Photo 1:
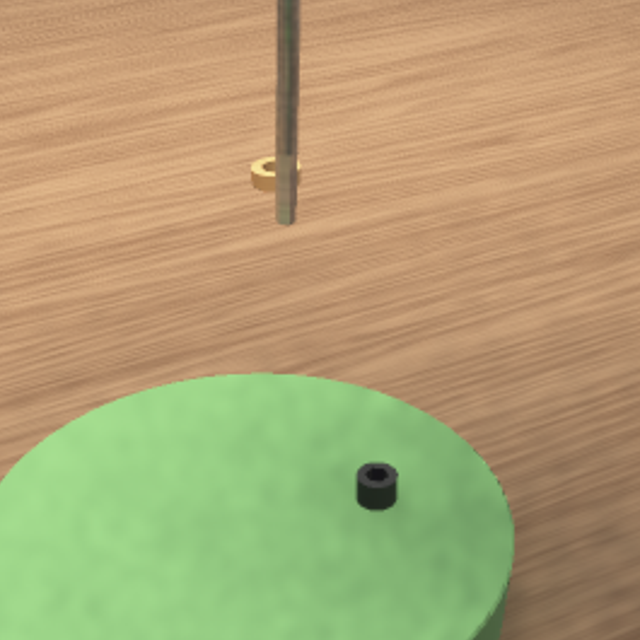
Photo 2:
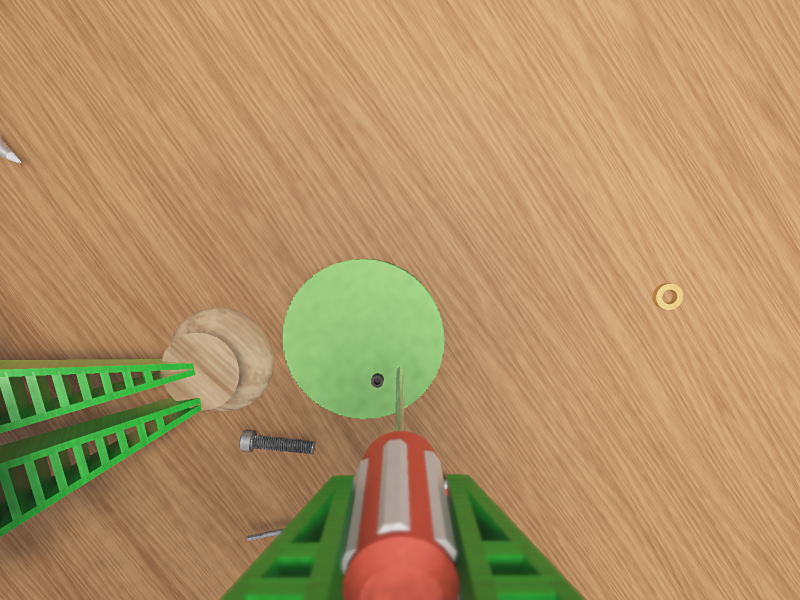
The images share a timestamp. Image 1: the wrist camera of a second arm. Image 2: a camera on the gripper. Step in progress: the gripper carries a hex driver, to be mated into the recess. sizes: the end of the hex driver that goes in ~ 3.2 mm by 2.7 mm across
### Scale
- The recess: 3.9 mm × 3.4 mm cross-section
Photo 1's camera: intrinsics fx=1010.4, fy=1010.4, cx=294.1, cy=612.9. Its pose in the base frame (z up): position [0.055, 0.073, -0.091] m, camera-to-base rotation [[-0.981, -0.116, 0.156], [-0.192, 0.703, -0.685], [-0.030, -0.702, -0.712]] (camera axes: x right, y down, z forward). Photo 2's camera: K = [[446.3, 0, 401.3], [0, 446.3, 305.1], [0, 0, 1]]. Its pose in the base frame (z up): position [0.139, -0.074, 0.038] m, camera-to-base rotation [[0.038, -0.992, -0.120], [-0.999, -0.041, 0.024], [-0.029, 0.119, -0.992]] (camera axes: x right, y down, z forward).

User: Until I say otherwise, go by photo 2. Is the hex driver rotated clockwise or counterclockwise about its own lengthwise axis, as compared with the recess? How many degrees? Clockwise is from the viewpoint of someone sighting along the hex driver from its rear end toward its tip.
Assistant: Hard to tell from this view: somewhere between 13° clockwise and 26° counterclockwise. A closer look or another angle would help.
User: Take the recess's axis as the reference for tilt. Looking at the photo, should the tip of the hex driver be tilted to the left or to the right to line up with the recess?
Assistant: To the right.
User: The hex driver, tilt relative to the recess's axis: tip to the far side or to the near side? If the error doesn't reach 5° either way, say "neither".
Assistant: neither
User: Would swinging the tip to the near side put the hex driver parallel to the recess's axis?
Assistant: No
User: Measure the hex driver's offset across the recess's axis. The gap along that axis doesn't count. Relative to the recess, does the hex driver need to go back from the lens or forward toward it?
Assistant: Back from the lens, 18 mm.
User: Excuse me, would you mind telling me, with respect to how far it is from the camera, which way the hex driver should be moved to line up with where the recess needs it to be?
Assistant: Farther from the camera
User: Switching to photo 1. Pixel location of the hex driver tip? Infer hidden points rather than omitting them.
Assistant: [285, 221]
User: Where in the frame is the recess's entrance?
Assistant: [377, 474]
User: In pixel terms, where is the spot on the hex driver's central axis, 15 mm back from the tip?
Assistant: [287, 113]
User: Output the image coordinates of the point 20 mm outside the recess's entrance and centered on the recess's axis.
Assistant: [380, 365]
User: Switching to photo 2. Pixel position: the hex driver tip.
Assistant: [399, 370]
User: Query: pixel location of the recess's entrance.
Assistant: [377, 381]
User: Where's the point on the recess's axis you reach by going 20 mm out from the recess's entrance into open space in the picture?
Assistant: [373, 393]
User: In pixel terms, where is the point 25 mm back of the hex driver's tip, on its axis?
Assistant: [400, 389]
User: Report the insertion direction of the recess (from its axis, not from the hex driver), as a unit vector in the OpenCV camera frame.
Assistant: [0.03, -0.12, 0.99]
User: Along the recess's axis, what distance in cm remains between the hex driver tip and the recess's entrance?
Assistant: 3.5 cm
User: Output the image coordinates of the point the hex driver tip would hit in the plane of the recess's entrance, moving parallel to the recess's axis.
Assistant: [402, 352]
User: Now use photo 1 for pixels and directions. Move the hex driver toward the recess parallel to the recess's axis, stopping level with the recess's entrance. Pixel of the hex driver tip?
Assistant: [293, 420]
